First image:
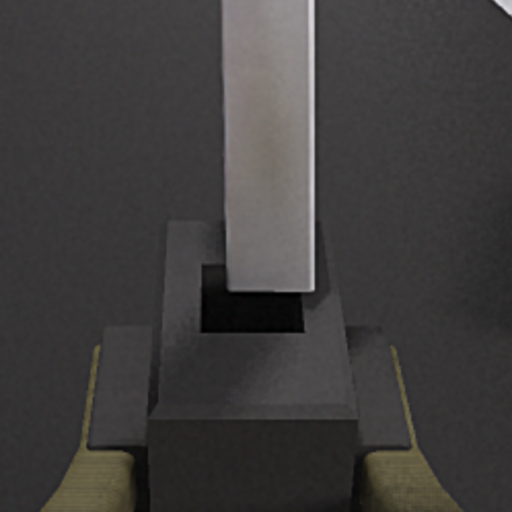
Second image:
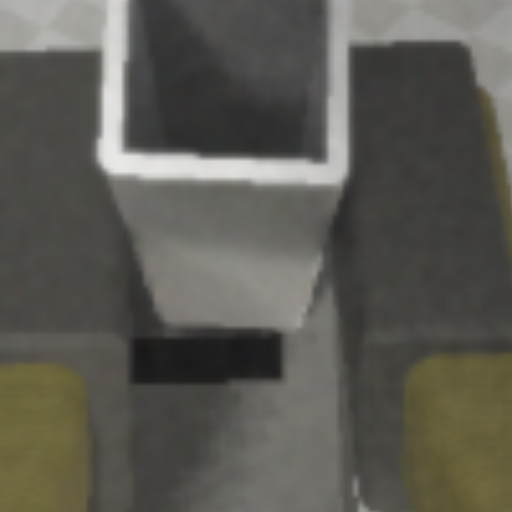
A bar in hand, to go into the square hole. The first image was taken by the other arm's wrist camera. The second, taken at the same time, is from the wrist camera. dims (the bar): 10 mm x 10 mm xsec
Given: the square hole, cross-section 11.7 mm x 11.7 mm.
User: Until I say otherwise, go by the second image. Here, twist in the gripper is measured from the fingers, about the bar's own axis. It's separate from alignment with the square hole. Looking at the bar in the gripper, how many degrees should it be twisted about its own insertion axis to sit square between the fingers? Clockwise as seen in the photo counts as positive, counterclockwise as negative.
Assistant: -4°
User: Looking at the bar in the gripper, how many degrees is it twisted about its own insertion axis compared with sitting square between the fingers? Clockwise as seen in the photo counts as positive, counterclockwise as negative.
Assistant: 4°
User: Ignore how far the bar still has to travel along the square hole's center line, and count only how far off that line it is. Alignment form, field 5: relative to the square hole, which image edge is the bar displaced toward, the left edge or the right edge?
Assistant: Right edge
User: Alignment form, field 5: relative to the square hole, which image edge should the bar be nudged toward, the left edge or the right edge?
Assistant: Left edge
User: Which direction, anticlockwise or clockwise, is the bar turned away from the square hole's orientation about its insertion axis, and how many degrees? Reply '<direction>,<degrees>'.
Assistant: clockwise,4
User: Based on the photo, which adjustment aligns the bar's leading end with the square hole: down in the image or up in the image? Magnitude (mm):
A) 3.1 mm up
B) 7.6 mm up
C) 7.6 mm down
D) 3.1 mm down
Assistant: D
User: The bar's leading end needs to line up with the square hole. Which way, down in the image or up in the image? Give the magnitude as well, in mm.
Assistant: Down, 3.1 mm
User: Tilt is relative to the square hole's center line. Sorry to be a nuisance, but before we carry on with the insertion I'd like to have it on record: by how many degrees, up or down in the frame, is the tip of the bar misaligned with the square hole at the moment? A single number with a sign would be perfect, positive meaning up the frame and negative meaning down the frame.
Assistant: -12°
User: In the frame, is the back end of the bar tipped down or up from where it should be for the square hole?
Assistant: up
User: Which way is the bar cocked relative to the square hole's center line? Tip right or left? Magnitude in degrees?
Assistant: Right, 2 degrees
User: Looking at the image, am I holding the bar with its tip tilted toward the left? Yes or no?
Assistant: No
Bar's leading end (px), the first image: (271, 270)
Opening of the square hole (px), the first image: (251, 296)
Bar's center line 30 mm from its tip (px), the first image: (268, 25)
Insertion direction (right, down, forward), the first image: [0.00, 0.87, 0.50]
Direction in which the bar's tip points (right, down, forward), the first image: [0.03, 0.95, 0.30]
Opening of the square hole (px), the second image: (197, 294)
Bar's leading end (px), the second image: (232, 250)
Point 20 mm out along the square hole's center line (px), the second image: (204, 340)
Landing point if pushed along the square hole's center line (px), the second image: (231, 247)
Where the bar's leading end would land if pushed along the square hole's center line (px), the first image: (271, 279)
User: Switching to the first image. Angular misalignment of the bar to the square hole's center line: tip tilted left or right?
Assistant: Right
